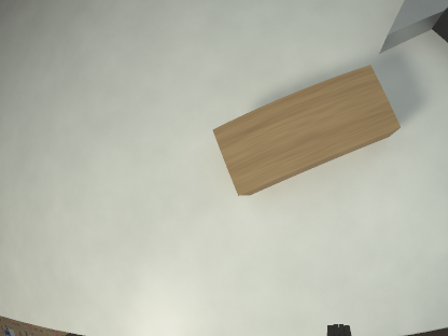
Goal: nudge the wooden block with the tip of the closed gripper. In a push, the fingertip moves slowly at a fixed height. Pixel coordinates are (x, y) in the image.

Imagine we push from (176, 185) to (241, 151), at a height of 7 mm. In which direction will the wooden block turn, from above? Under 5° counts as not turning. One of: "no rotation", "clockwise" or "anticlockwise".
no rotation
